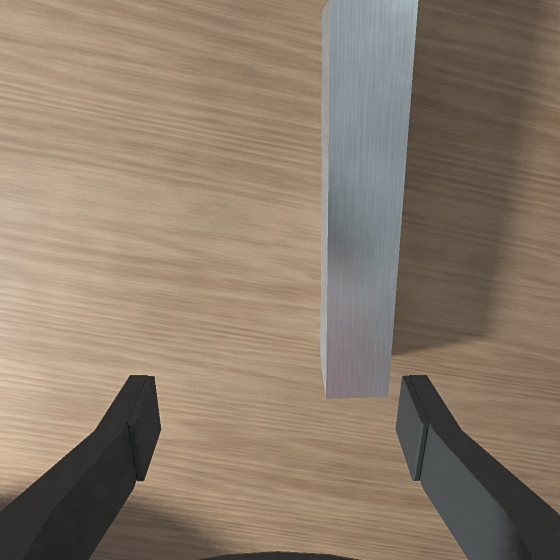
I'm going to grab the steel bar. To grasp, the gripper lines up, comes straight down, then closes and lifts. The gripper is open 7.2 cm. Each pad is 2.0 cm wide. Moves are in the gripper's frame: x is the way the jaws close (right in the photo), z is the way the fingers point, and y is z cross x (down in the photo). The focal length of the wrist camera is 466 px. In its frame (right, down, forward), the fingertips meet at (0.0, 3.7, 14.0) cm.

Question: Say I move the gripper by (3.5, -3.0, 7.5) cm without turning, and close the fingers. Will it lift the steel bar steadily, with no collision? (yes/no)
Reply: yes

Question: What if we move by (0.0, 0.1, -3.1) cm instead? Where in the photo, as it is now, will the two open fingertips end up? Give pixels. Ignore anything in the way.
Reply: (128, 490) and (428, 490)

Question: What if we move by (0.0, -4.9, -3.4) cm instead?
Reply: (90, 307) and (465, 307)

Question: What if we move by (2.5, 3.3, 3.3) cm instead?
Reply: (251, 416) and (433, 416)

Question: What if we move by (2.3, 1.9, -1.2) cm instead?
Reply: (235, 481) and (479, 480)
